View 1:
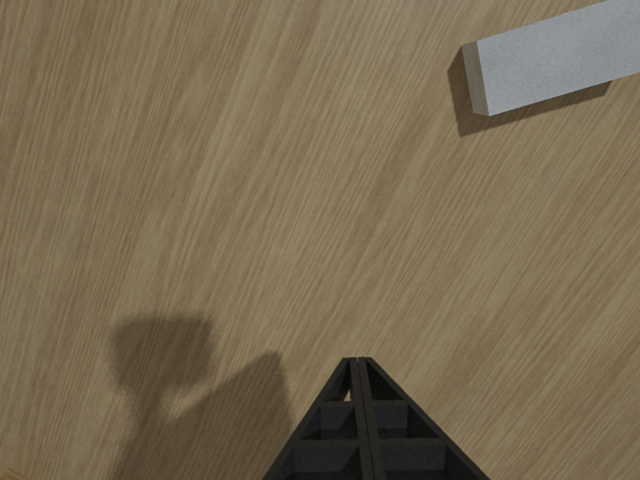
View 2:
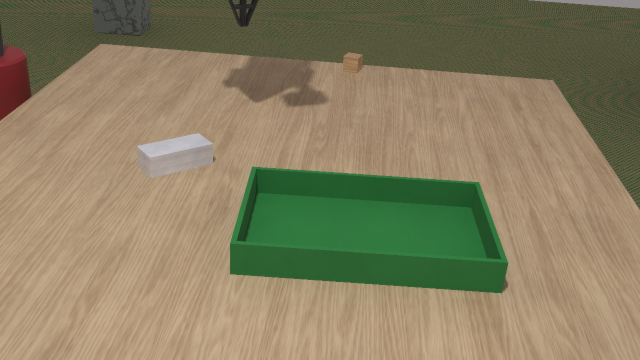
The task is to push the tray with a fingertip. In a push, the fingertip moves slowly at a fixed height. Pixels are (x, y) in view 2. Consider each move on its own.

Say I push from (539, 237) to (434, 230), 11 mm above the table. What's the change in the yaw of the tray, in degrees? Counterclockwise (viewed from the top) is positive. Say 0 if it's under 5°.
0

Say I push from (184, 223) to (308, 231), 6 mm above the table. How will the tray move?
It slides along with almost no turn.

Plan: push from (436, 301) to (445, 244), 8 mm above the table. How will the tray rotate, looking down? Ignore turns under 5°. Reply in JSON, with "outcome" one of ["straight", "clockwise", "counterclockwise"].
{"outcome": "counterclockwise"}
